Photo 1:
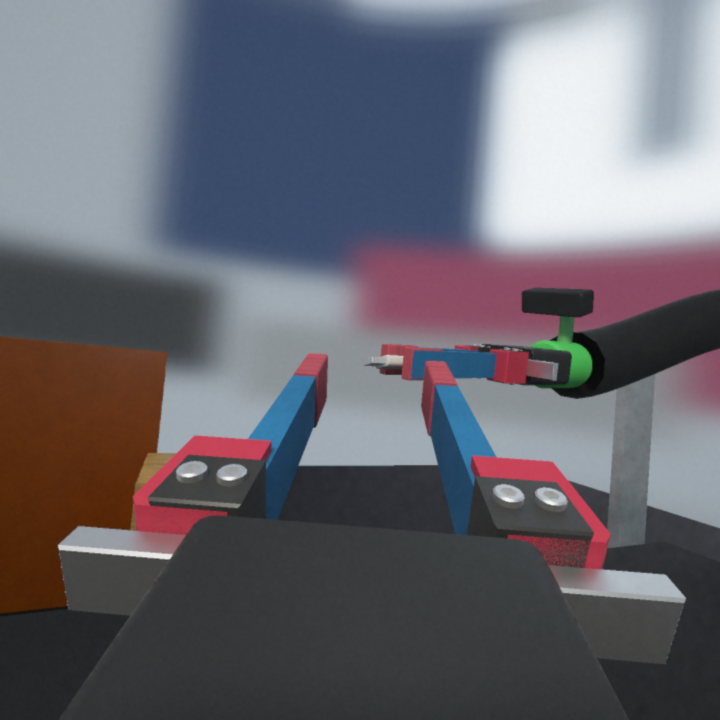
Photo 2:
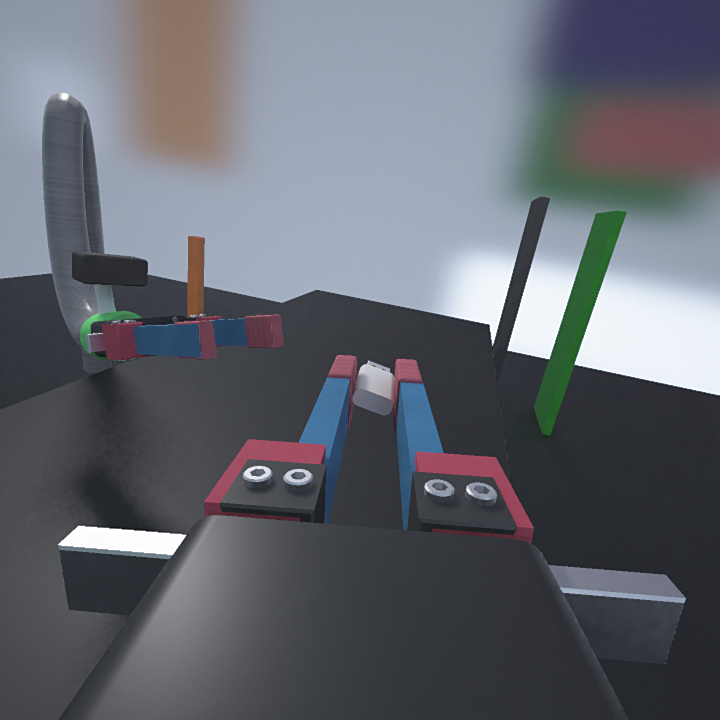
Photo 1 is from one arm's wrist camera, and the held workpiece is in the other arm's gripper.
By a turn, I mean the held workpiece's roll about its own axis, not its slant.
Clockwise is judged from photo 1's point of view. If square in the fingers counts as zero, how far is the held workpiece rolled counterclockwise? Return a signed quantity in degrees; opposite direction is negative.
17
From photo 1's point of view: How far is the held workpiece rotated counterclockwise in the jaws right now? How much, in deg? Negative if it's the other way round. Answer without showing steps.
17
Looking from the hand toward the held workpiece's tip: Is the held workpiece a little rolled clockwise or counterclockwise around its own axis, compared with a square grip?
Clockwise
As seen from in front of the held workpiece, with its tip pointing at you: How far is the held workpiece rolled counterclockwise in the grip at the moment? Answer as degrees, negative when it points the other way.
17
